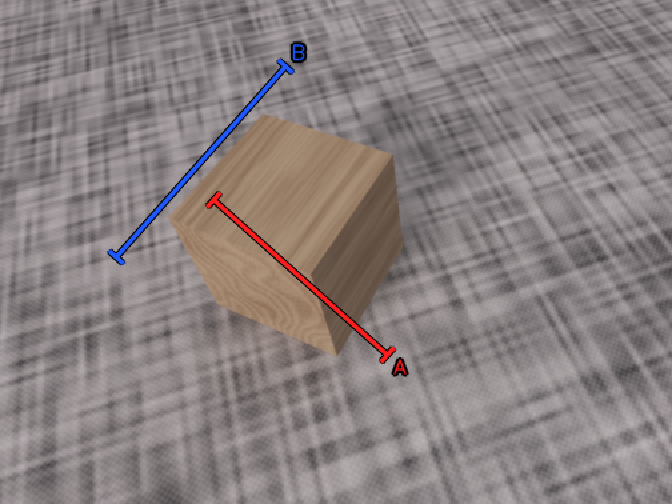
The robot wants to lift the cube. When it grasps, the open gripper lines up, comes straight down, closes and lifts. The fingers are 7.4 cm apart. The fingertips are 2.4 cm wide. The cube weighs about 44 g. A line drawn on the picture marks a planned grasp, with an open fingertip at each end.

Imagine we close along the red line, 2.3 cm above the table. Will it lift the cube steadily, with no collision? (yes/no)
yes
